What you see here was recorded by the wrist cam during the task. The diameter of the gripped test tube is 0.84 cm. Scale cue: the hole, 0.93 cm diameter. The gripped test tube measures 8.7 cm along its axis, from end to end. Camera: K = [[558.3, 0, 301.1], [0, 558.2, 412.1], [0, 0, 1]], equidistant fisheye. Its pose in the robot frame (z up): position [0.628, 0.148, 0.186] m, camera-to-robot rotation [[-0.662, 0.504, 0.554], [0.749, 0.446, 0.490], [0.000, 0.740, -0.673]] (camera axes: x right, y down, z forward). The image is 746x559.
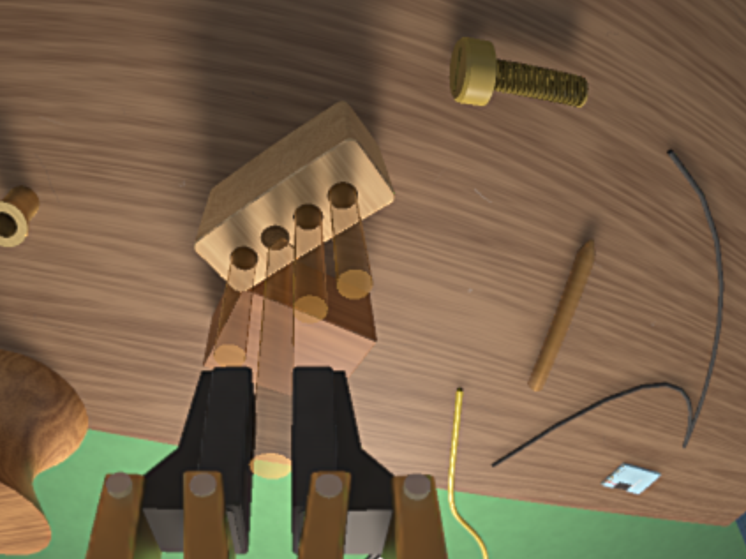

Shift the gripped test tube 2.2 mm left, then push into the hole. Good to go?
Yes. It's already straight, so go ahead.
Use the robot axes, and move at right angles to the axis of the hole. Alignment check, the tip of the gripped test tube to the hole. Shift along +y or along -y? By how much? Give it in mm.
-y, 1.6 mm
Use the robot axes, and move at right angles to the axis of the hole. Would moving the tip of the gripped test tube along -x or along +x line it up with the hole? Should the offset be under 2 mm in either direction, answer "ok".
ok
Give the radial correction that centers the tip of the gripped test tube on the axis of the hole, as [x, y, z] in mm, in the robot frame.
[1.5, -1.6, 0.0]
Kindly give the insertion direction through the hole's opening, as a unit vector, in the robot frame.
[0.00, 0.00, -1.00]
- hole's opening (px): (275, 238)
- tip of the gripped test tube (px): (282, 240)
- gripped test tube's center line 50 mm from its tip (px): (276, 344)
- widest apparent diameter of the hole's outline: 30 px
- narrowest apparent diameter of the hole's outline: 25 px
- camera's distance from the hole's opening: 17.8 cm
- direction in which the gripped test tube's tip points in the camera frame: [0.00, -0.74, 0.67]
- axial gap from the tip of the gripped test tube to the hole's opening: 1.7 mm
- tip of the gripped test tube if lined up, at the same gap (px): (275, 240)
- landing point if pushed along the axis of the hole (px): (282, 237)
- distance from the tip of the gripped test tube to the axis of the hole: 2.2 mm
